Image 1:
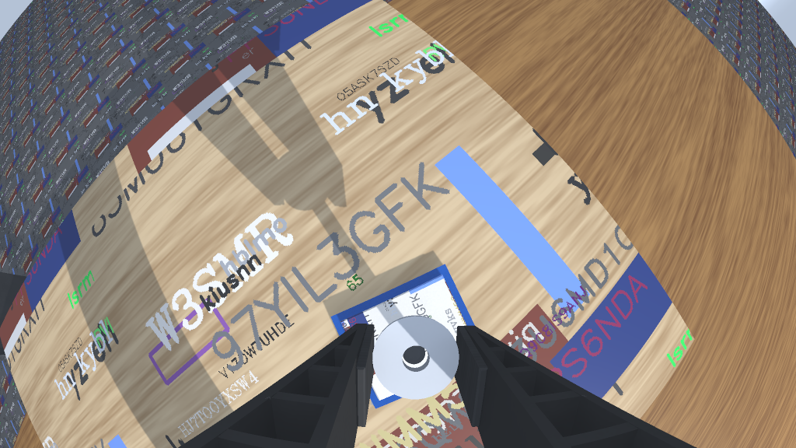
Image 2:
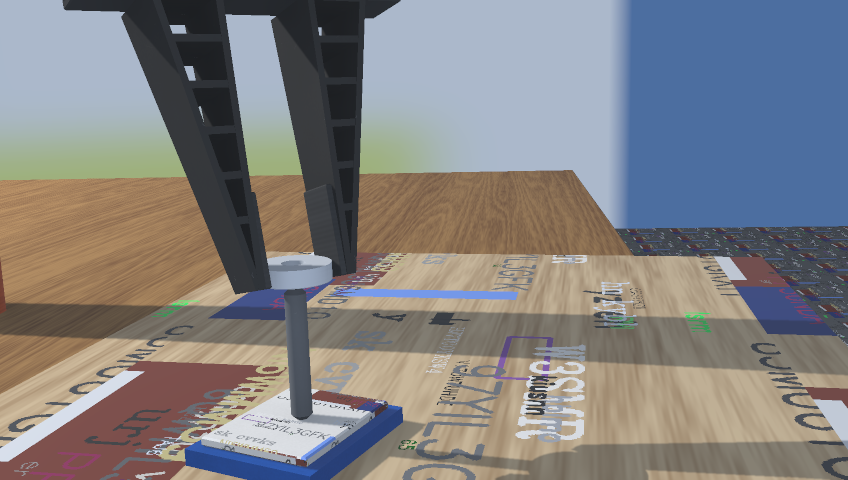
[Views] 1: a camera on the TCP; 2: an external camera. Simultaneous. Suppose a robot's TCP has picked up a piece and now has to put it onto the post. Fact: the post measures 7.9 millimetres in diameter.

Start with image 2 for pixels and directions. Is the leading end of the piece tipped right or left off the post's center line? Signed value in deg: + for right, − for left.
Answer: 0
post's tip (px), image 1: (414, 354)
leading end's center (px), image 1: (414, 355)
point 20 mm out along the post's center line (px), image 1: (418, 365)
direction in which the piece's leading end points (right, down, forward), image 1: [-0.01, 0.23, 0.97]
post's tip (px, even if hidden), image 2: (294, 288)
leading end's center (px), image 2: (294, 280)
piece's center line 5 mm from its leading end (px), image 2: (293, 266)
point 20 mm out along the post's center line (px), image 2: (291, 232)
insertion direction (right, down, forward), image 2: [0.03, 0.98, 0.18]
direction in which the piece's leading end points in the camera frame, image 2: [0.03, 0.98, 0.18]
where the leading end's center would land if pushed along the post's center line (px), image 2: (294, 288)
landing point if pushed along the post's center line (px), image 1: (414, 354)
